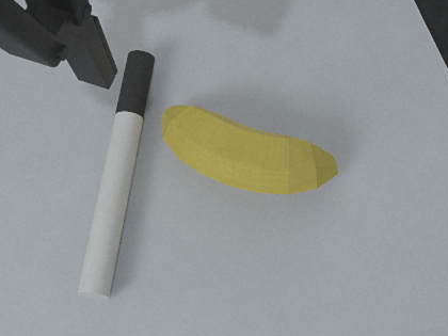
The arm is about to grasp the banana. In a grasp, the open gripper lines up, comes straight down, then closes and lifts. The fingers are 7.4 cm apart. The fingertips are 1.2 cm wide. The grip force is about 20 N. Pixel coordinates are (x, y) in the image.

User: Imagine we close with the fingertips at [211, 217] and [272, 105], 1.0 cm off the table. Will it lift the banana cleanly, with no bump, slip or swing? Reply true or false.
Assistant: true
